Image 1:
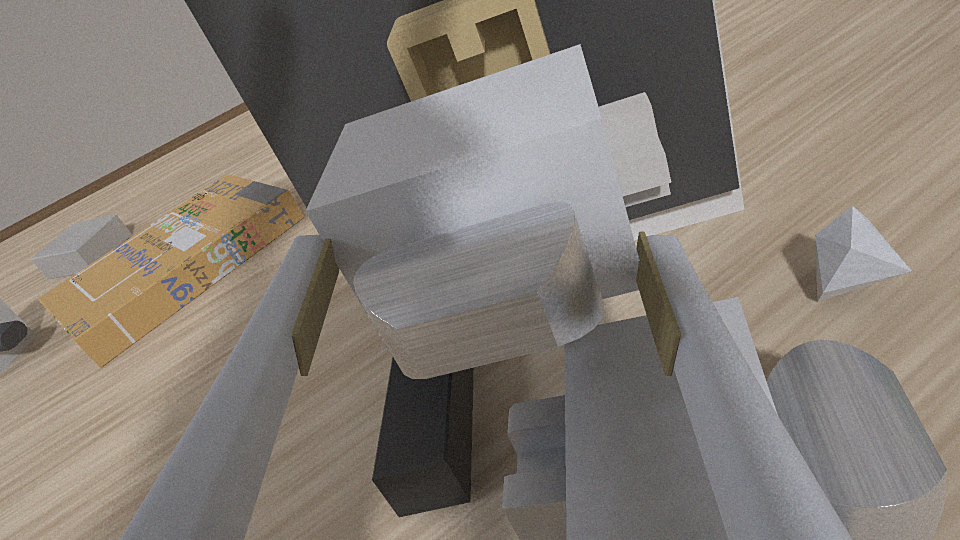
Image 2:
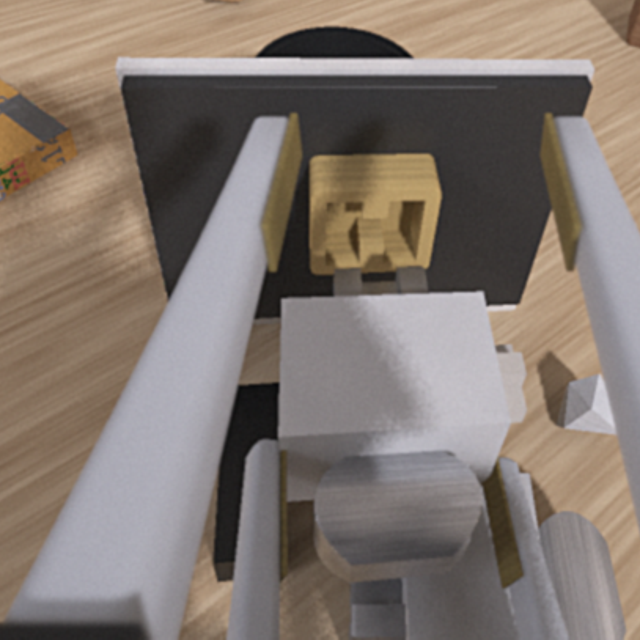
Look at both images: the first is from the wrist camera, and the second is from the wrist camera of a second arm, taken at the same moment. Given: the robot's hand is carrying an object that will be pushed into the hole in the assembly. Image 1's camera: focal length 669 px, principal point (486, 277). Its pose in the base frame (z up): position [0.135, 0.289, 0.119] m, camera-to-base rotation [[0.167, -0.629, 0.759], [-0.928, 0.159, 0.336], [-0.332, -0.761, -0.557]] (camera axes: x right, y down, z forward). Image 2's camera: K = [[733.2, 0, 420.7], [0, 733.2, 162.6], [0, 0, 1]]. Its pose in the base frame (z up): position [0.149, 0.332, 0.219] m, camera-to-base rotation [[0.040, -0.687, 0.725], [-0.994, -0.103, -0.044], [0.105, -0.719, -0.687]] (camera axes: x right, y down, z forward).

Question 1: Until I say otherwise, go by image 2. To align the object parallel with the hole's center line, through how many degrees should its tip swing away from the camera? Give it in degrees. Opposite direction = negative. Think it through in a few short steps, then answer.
If it were straight, the object would be seen about 54° from end-on
It's seen about 54° from end-on
Its tail end leans 54 - 54 = 0°
Final answer: 0
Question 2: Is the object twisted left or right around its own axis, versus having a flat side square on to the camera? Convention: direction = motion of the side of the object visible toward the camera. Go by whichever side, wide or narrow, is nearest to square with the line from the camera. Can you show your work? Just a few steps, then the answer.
Across its tip, its midline runs from (335, 293) to (417, 291)
Square to the camera, that would run from (335, 296) to (417, 288)
So it's rolled about 7° right
Final answer: right
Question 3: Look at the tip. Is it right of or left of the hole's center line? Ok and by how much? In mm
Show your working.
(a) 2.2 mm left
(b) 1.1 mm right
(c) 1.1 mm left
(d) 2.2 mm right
Tip at (376, 292), hole at (373, 234)
Gap along the axis ≈ 15.1 mm
Pushed straight in, it lands at (371, 247)
Its miss has a component of 4.0 px left
Scale that way ≈ 3.67 px/mm
Offset = 4.0 / 3.67 = 1.1 mm
Final answer: c
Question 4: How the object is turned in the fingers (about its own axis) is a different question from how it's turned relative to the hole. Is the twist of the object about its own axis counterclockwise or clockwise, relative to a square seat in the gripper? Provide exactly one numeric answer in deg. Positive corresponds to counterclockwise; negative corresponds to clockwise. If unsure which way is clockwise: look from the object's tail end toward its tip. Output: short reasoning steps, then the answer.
Across its tip, its midline runs from (335, 293) to (417, 291)
Square in the fingers, that would run from (337, 285) to (413, 299)
So it's rolled about 19° counterclockwise
Final answer: 19
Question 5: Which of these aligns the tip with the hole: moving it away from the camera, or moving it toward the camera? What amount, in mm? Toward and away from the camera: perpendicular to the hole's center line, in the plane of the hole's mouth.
toward, 5.6 mm
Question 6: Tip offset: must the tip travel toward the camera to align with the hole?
yes
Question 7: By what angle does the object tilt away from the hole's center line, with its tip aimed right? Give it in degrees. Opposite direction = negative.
1
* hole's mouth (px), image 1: (480, 82)
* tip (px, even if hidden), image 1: (487, 132)
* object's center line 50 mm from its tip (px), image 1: (481, 267)
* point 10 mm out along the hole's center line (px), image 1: (480, 99)
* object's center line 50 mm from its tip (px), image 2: (393, 485)
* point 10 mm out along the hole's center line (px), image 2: (377, 263)
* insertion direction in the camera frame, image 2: [-0.14, -0.69, 0.71]
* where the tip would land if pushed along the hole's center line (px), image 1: (487, 105)
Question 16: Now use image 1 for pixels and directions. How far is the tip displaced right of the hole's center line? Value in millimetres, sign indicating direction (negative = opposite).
1.7
